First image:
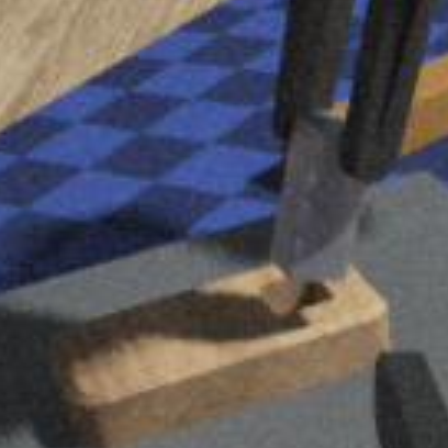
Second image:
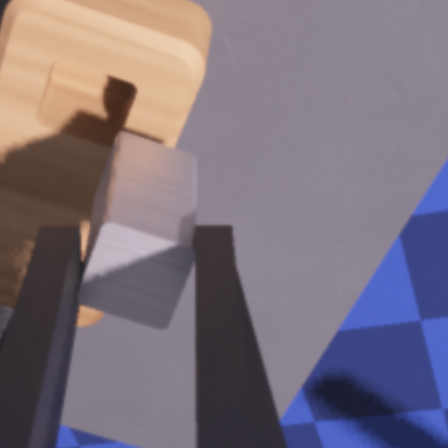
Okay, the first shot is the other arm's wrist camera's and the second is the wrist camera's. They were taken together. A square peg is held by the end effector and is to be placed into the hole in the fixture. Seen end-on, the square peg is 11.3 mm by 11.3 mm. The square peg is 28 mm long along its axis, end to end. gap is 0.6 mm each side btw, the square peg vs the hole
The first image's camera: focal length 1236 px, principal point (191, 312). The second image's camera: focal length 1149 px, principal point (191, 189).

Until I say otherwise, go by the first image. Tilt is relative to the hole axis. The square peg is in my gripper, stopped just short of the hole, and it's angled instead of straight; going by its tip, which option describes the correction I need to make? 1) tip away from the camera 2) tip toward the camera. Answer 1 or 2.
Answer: 1

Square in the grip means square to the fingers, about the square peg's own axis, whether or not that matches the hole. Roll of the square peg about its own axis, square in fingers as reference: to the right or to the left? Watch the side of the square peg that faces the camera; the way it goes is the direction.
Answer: left

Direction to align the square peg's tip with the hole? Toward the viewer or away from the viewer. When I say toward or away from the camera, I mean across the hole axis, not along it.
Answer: away

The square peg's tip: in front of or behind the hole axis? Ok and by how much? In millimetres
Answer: in front, 10.2 mm

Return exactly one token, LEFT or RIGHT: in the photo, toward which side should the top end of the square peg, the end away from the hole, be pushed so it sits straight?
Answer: LEFT

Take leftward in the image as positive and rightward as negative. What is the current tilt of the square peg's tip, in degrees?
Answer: 17°

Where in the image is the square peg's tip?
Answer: (307, 268)

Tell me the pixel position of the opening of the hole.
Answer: (294, 293)

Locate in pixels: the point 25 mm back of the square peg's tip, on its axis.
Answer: (333, 138)

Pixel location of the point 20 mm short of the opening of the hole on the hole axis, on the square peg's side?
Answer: (282, 202)

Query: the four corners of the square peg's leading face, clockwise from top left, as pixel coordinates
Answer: (268, 255), (323, 255), (347, 281), (290, 282)

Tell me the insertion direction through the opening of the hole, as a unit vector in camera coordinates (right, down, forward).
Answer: [0.15, 0.84, 0.52]

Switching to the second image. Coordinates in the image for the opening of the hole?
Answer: (86, 104)

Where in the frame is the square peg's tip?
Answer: (144, 179)

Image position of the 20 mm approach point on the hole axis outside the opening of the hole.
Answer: (59, 196)

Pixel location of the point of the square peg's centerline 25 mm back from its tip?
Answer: (137, 264)

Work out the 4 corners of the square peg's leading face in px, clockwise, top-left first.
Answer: (118, 129), (197, 156), (170, 226), (93, 201)

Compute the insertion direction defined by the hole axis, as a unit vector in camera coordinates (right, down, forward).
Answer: [0.11, -0.65, 0.75]

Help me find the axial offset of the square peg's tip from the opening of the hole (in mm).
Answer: 11.0 mm

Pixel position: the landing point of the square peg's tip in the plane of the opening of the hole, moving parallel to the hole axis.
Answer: (155, 130)

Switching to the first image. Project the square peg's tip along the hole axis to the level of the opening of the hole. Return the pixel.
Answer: (313, 318)
